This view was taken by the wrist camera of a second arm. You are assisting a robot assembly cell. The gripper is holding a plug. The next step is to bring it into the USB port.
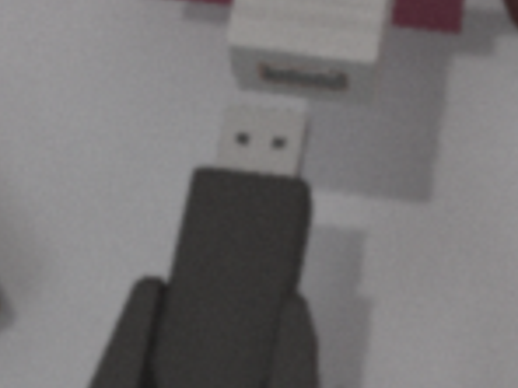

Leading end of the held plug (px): (269, 115)
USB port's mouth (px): (303, 76)
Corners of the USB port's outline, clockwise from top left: (260, 63), (344, 74), (345, 90), (263, 79)
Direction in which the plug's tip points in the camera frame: [0.15, -0.93, 0.34]
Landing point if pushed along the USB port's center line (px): (276, 75)
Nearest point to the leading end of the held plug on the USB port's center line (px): (296, 117)

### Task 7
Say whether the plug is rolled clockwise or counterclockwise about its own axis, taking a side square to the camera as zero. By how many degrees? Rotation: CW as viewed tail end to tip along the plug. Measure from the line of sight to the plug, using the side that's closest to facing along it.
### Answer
Counterclockwise, 12 degrees

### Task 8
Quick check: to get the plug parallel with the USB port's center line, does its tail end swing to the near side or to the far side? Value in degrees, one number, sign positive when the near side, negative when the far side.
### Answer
-5

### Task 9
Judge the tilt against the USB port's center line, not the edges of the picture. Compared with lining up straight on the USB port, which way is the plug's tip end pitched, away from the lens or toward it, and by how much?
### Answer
Away from the lens, 5°
